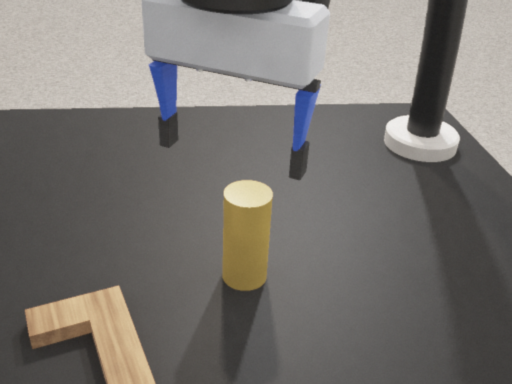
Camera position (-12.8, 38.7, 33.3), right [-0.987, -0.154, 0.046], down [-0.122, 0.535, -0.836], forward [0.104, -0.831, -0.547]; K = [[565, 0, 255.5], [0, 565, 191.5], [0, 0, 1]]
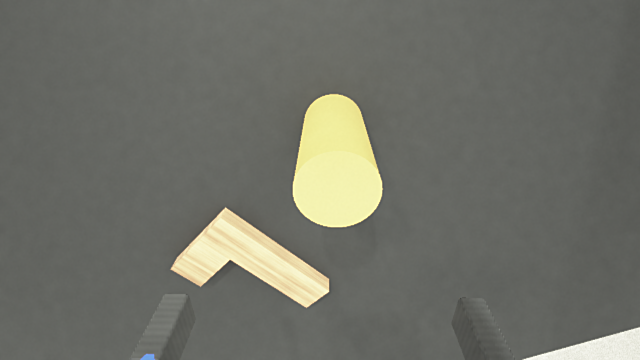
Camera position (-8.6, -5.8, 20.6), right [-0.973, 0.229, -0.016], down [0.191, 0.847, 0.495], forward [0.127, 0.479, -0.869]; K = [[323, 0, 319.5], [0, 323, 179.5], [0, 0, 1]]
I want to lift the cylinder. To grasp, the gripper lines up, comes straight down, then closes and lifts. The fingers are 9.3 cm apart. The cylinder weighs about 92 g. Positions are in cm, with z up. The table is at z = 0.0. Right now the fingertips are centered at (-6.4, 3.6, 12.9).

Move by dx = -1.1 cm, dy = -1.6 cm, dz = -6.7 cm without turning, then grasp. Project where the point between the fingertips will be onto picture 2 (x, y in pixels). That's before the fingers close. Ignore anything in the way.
(337, 173)

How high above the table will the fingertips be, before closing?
6.2 cm

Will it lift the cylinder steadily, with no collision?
Yes.

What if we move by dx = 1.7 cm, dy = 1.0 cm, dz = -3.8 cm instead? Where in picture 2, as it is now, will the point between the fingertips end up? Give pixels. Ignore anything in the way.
(294, 261)

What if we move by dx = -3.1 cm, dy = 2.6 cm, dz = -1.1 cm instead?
(409, 317)
